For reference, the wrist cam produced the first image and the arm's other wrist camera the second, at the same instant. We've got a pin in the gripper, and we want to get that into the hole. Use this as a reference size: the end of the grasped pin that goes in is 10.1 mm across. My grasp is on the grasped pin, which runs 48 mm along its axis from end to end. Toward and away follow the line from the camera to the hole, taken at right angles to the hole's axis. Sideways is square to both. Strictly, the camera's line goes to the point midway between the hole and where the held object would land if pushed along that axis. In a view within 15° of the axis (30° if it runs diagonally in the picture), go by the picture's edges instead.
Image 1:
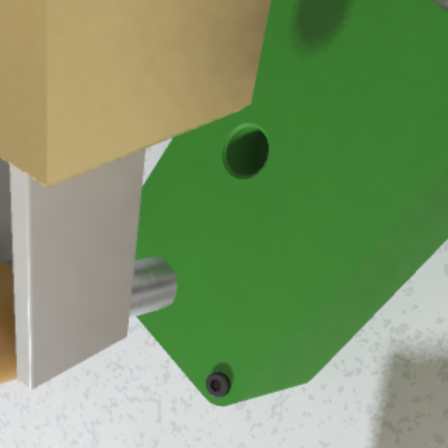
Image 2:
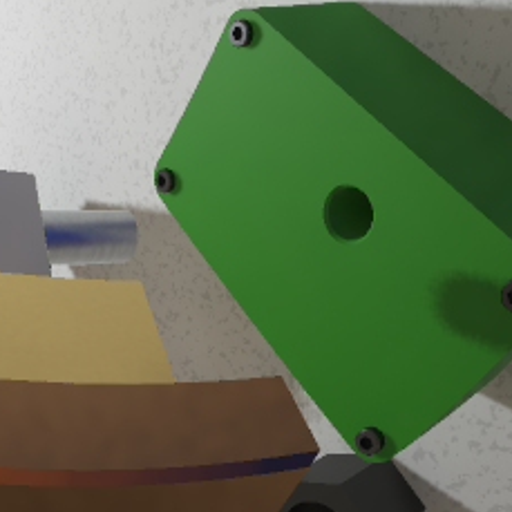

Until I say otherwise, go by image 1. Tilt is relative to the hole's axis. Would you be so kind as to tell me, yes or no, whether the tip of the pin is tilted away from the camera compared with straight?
No
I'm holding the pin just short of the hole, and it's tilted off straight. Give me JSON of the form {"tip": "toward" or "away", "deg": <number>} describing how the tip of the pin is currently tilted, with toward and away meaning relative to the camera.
{"tip": "toward", "deg": 6}
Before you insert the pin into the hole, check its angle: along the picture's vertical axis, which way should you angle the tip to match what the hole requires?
Down
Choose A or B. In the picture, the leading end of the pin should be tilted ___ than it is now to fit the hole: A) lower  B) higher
A
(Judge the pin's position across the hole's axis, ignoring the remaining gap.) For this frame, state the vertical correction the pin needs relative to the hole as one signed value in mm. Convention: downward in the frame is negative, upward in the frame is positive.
+26.6 mm
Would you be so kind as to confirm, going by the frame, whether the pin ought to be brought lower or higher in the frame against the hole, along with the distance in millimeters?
Higher, 26.6 mm
